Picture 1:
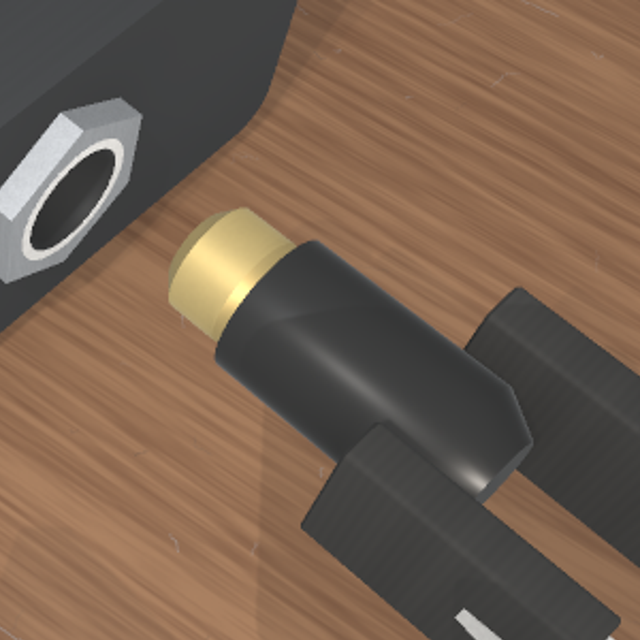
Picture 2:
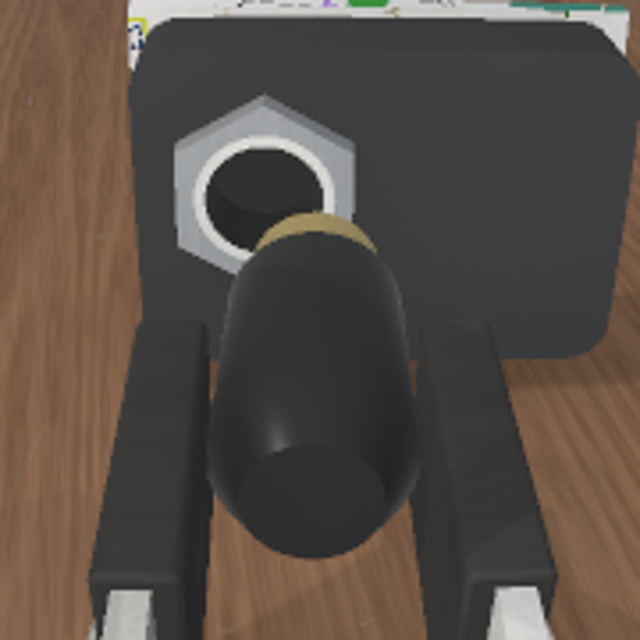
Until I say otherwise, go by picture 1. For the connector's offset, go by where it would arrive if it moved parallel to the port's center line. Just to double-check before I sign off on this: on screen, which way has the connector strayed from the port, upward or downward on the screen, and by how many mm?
Upward, 6 mm
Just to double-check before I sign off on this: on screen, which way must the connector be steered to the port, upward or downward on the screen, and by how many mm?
Downward, 6 mm
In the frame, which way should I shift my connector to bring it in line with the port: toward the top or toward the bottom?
bottom
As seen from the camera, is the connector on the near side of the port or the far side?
far
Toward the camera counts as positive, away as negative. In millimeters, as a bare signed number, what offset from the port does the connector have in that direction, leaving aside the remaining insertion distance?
-4
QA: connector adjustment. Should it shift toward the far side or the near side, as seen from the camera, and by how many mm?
Near side, 4 mm
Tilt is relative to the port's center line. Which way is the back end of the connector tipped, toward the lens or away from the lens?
Toward the lens
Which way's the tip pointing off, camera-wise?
Away from the camera.
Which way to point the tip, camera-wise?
Toward the camera.
